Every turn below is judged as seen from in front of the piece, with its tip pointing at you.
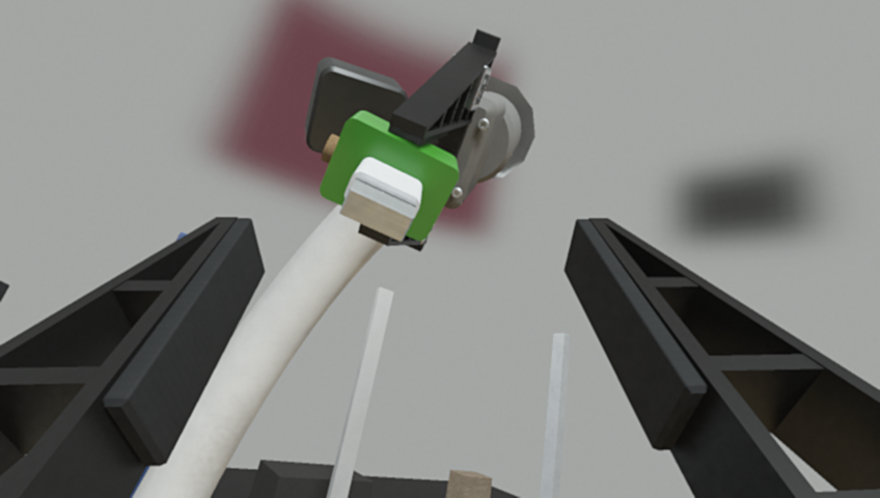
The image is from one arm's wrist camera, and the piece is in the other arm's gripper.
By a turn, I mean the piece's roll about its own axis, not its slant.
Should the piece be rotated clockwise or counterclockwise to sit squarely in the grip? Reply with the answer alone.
Counterclockwise
